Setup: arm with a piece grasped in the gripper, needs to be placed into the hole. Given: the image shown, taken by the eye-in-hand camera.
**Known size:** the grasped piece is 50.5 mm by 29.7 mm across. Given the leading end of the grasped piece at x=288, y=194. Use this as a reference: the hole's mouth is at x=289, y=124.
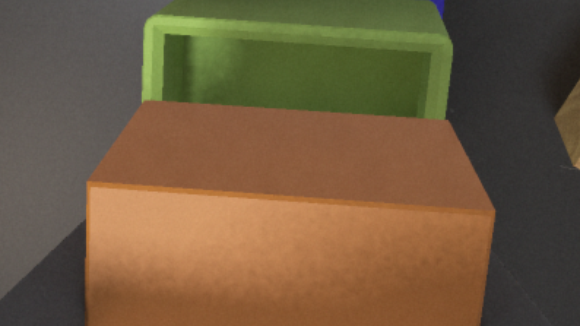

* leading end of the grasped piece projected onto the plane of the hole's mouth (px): x=302, y=140

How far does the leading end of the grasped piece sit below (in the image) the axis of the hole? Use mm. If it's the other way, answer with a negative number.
+3.2

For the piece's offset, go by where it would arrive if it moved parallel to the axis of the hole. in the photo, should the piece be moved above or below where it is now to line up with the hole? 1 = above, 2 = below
1
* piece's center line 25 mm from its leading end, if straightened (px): x=276, y=242
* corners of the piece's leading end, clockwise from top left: x=148, y=102, x=444, y=122, x=425, y=283, x=143, y=261
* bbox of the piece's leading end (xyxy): [143, 102, 444, 283]
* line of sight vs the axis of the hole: 14°

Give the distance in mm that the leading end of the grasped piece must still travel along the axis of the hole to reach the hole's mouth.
Hard to tell when looking along the axis: probably 34 to 57 mm. A side view would help.

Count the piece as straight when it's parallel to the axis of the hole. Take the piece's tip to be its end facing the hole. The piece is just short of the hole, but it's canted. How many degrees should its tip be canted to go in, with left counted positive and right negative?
-3°
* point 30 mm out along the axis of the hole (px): x=277, y=163
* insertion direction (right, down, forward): [0.14, -0.31, 0.94]
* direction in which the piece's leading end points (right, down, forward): [0.09, -0.31, 0.95]
